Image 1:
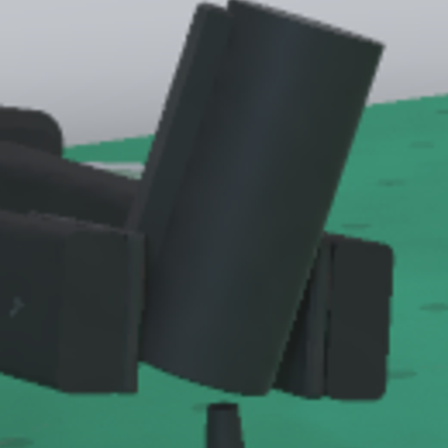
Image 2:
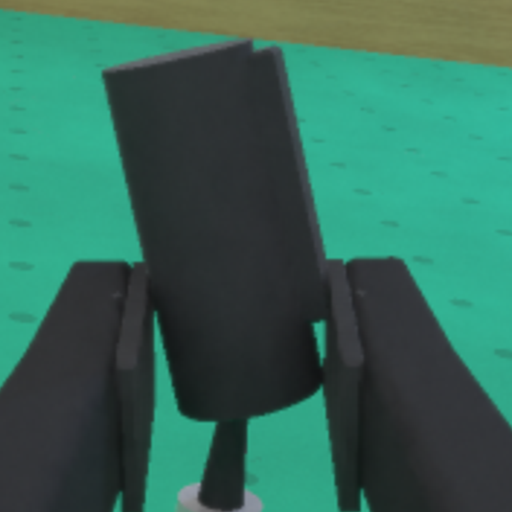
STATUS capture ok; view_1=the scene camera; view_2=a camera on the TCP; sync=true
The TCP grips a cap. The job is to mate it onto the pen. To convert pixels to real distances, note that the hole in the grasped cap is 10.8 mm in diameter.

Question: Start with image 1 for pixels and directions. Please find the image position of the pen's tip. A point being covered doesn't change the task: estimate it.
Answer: (222, 406)
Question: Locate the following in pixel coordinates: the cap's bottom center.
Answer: (191, 369)
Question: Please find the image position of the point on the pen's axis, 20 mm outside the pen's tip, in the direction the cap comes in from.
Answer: (212, 186)
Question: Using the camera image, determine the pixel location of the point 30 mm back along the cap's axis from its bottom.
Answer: (295, 54)
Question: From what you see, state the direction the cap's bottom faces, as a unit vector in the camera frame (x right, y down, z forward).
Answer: [-0.28, 0.95, 0.13]
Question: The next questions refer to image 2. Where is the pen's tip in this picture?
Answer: (234, 408)
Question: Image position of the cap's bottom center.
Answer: (251, 396)
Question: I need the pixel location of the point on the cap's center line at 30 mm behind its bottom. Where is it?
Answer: (183, 89)
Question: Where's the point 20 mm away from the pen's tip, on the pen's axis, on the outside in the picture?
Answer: (262, 213)
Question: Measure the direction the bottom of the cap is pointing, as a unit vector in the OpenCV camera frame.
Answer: [0.21, 0.98, 0.02]
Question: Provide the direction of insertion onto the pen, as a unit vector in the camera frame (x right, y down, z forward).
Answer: [-0.14, 0.99, 0.10]
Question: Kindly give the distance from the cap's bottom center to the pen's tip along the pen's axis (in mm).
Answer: 2.8 mm
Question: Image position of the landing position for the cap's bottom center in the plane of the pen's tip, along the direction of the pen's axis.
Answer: (247, 423)
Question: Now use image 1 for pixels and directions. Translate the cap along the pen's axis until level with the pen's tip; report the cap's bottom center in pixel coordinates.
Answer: (193, 399)
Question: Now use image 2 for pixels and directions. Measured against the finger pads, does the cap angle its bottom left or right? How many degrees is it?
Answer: Right, 12°
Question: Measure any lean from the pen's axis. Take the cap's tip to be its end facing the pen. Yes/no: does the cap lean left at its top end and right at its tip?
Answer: yes
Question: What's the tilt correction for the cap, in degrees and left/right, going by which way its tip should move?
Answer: 20° left
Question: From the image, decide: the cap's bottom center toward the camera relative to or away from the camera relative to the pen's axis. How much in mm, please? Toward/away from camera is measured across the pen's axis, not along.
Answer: Toward, 3.3 mm
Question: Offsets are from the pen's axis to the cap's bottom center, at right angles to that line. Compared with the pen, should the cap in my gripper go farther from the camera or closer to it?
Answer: It should go farther from the camera.
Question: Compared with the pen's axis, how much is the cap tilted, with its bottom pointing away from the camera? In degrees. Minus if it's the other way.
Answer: -4
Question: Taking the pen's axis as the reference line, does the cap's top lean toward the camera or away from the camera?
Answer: Away
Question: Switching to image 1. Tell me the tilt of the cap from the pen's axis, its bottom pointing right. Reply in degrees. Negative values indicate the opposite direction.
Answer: -20
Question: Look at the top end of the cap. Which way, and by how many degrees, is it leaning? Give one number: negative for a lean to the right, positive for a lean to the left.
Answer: -20°
